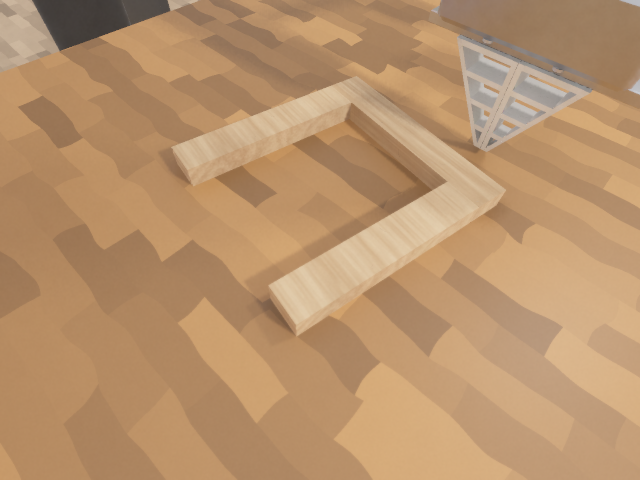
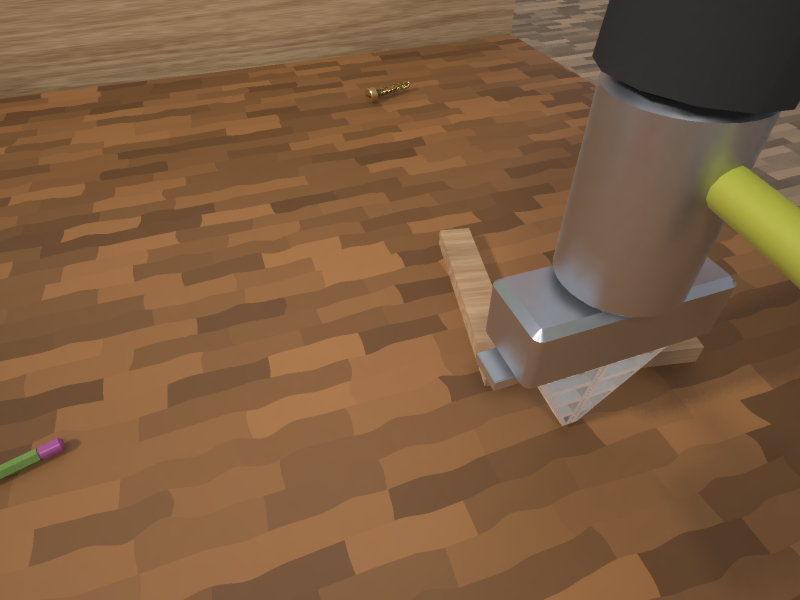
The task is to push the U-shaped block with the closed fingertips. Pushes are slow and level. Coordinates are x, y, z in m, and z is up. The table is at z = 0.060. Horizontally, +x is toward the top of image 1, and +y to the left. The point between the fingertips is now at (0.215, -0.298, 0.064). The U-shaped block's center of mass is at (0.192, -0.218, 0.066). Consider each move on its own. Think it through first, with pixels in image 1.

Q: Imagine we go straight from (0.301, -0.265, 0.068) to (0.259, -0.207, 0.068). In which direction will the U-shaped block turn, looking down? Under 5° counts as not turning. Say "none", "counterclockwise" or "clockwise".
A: Center of mass: (352, 167)
Path: (409, 61) to (330, 92)
Looking along the push, its line passes 0.061 m right of the center of mass.
Pushing on the right turns it counterclockwise.
Answer: counterclockwise

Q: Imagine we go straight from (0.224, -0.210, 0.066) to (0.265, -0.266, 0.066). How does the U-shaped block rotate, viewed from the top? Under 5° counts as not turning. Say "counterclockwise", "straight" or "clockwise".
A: Center of mass: (352, 167)
Path: (337, 129) to (418, 92)
Looking along the push, its line passes 0.030 m left of the center of mass.
Pushing on the left turns it clockwise.
Answer: clockwise

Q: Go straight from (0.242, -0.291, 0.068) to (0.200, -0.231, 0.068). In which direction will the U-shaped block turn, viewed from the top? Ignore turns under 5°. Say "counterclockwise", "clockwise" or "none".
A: Center of mass: (352, 167)
Path: (463, 111) to (375, 155)
Looking along the push, its line passes 0.001 m left of the center of mass.
That leaves almost no lever to turn it.
Answer: none
